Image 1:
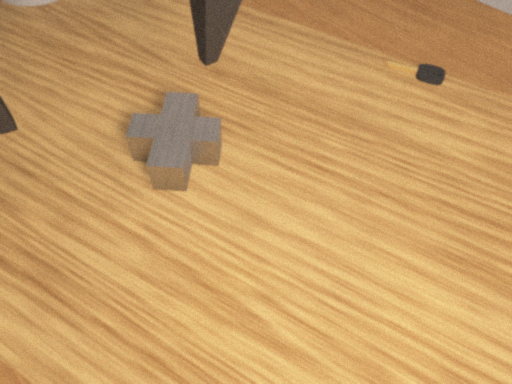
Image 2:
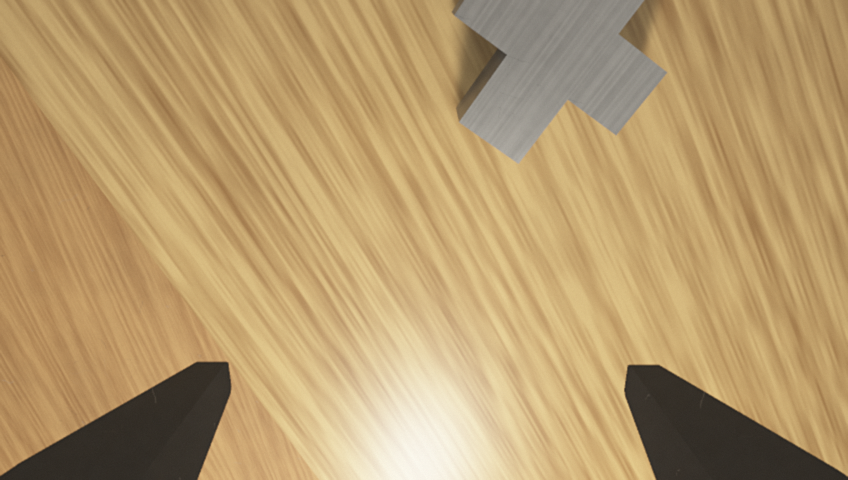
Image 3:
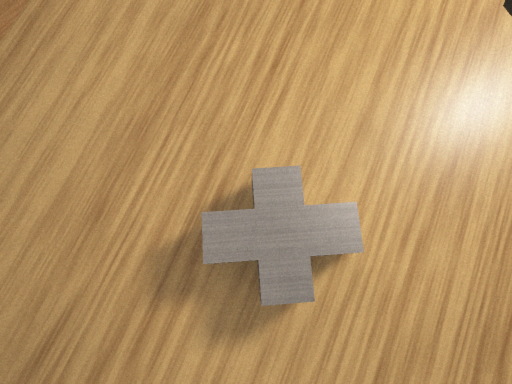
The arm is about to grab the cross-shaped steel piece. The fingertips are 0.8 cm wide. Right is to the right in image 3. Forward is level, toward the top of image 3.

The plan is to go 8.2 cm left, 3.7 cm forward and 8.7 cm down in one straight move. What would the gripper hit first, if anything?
Nothing
